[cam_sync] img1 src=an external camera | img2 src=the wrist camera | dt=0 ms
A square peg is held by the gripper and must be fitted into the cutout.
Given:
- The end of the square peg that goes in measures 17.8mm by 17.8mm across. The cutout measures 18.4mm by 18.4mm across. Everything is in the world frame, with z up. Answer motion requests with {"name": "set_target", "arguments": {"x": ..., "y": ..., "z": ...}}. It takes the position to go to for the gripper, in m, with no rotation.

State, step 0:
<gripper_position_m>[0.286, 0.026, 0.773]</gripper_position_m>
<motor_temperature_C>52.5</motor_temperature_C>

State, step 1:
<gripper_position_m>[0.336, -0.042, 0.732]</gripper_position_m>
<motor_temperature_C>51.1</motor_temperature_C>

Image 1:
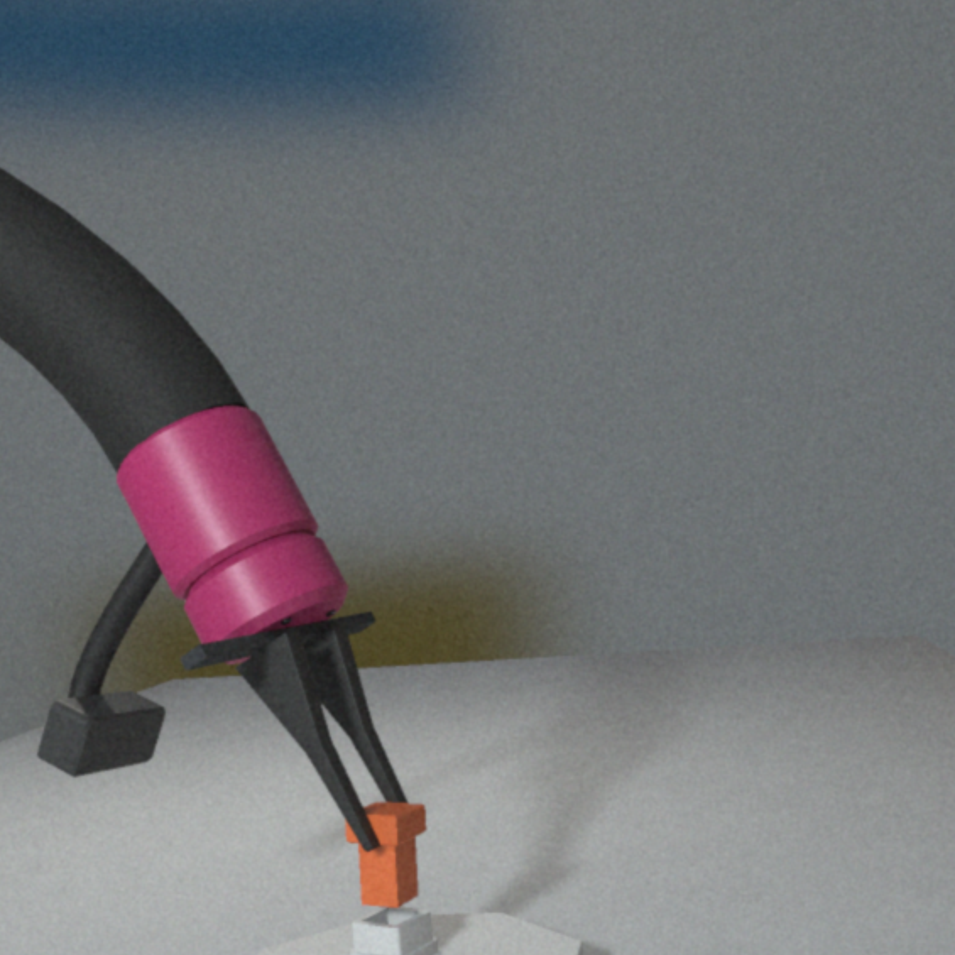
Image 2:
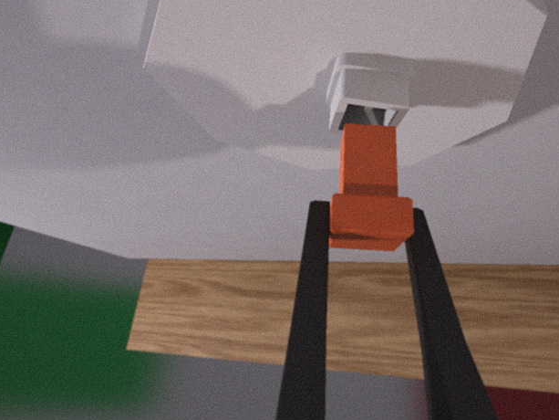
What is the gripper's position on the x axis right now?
0.336
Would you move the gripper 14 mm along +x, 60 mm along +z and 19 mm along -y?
{"name": "set_target", "arguments": {"x": 0.350, "y": -0.061, "z": 0.792}}
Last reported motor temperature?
51.1 C
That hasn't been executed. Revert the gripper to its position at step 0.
{"name": "set_target", "arguments": {"x": 0.286, "y": 0.026, "z": 0.773}}
